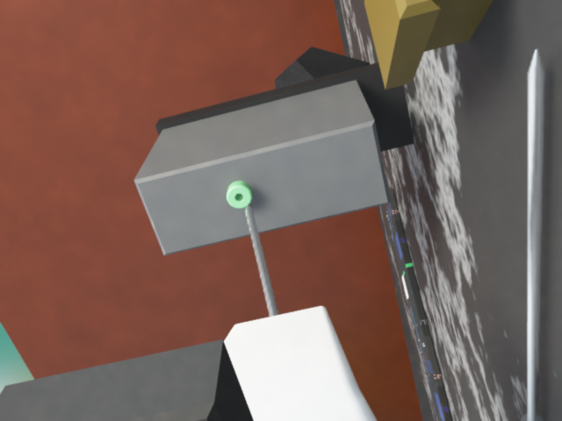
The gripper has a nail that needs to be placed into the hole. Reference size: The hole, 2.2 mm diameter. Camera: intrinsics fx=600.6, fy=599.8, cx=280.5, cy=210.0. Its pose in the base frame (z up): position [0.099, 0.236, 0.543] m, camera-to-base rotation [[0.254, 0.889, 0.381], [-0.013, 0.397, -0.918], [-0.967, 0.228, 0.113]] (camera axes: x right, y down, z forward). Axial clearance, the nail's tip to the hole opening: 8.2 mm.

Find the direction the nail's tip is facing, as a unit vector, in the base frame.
[-0.13, -0.98, 0.15]
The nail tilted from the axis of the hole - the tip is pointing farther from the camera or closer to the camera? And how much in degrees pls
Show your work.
Tip at (247,204)
30 mm back along its center line: (263,272)
If it were straight, that would be at (239,267)
The difference has a component of 3.2 px farther from the camera
At about 4.17 px/mm, that's 3.2 / 4.17 = 0.8 mm
Its rear end leans asin(0.8 / 30) = 2° that way, so its tip points closer to the camera
=> closer, 2°
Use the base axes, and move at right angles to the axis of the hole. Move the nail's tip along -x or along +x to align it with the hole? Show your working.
Move right ≈ -2.3 mm, along [0.40, -0.02, -0.92]
Move farther from the camera ≈ 2.2 mm, along [0.92, -0.04, 0.40]
x: -2.3 × 0.4 + 2.2 × 0.92 = 1.1 mm
=> +x
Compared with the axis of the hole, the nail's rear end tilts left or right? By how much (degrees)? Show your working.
Tip at (247,204)
30 mm back along its center line: (263,272)
If it were straight, that would be at (239,267)
The difference has a component of 24.8 px right
At about 4.87 px/mm, that's 24.8 / 4.87 = 5.1 mm
Its rear end leans asin(5.1 / 30) = 10° that way, so its tip points left
=> right, 10°
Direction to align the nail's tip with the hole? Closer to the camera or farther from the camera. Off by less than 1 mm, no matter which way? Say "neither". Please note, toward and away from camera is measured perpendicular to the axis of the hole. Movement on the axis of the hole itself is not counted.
farther
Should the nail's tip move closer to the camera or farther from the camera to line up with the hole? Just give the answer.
farther
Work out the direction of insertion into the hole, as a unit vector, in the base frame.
[-0.04, -1.00, 0.00]
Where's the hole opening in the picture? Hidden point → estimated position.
(239,197)
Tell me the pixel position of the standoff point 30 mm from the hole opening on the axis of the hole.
(230,254)
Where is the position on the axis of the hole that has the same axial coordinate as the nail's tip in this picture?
(237,211)
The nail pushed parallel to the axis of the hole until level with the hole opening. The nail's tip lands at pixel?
(249,191)
